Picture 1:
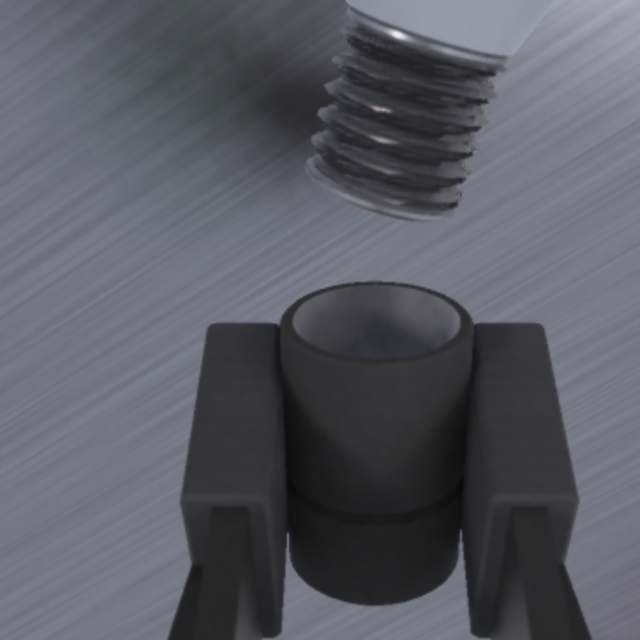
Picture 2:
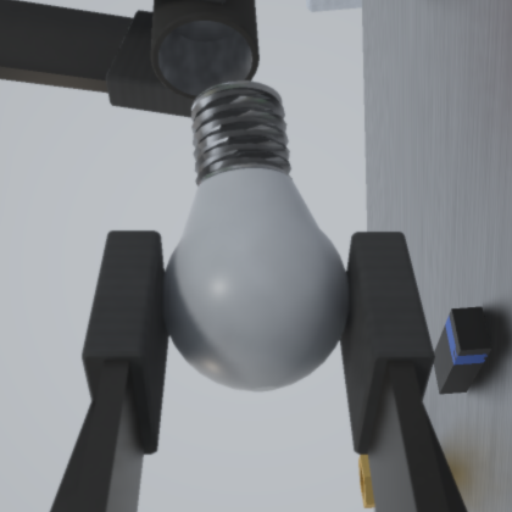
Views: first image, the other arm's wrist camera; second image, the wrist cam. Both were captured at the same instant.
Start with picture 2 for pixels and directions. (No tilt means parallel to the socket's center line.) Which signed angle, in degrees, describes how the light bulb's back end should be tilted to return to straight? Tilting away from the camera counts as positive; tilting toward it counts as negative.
-16°
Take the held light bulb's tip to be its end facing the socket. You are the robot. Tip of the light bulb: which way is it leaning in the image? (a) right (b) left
b
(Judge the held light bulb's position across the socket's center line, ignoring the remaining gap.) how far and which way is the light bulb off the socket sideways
5.5 mm right
